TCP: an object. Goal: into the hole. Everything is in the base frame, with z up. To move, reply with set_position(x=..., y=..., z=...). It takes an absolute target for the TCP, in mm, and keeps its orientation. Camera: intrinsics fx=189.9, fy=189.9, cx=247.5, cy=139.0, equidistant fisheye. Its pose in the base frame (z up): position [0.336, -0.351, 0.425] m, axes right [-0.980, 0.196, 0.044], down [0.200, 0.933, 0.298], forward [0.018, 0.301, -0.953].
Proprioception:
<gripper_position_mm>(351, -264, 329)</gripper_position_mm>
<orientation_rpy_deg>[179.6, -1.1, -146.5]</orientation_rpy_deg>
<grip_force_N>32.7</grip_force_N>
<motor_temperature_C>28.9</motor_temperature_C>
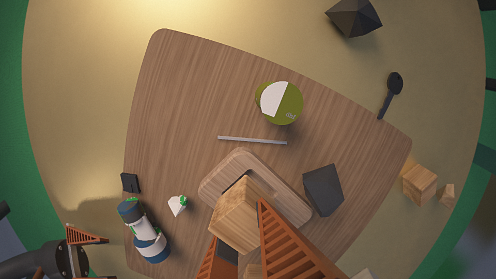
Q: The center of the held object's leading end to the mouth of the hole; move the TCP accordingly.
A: set_position(x=348, y=-259, z=314)

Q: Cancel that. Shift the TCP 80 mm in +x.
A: set_position(x=431, y=-264, z=329)
